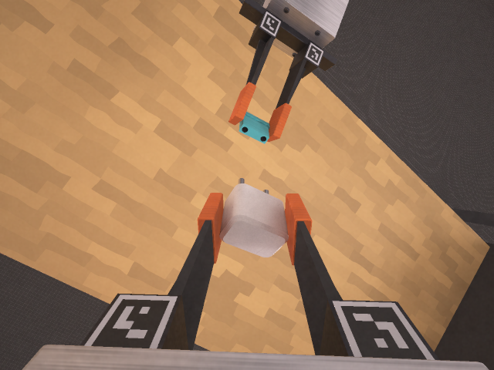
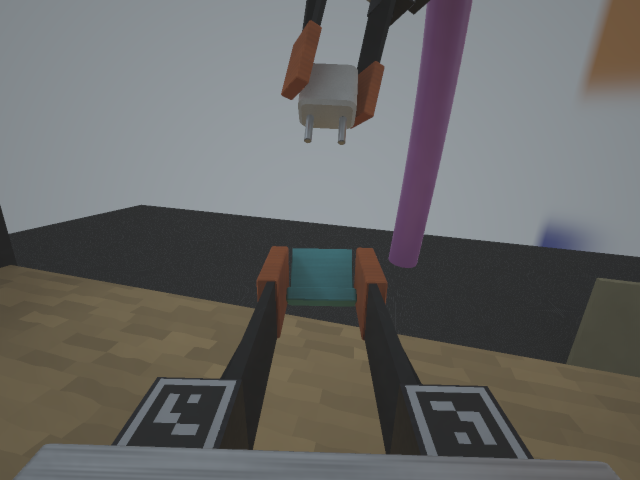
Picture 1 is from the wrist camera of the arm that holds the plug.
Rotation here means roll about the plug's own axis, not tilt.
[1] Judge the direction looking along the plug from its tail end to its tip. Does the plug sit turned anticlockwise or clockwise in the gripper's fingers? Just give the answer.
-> Clockwise
